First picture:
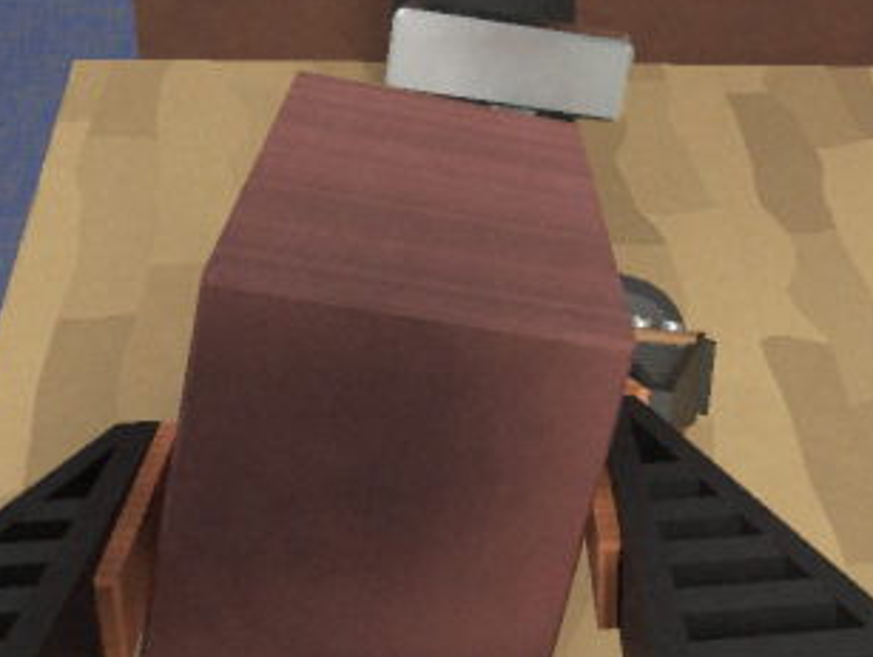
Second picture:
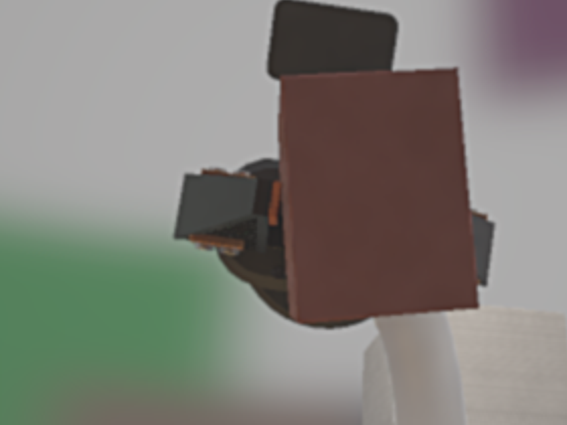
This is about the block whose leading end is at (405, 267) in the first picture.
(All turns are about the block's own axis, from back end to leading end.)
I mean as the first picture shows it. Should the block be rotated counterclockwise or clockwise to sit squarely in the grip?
counterclockwise
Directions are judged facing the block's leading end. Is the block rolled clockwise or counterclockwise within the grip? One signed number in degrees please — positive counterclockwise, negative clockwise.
13
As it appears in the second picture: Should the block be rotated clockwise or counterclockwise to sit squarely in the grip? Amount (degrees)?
clockwise, 13°
